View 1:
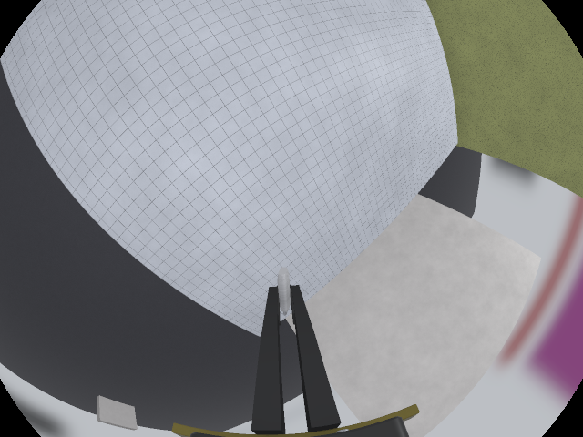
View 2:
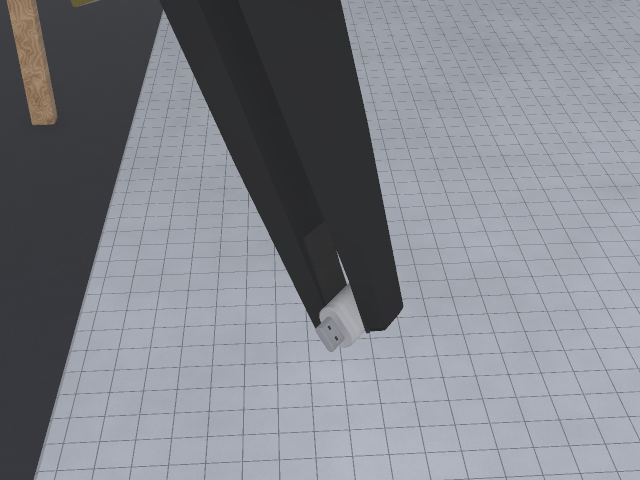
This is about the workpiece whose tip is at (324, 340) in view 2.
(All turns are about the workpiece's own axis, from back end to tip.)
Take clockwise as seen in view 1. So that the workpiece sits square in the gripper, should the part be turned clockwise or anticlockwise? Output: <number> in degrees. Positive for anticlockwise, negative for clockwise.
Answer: 18
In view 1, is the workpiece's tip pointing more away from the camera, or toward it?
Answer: away
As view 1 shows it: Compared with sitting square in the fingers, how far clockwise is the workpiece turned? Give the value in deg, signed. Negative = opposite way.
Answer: 18
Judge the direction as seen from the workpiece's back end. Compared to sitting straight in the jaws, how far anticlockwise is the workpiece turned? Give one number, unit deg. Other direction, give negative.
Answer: -18
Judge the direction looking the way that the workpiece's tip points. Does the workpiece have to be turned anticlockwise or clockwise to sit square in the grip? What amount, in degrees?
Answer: anticlockwise, 18°
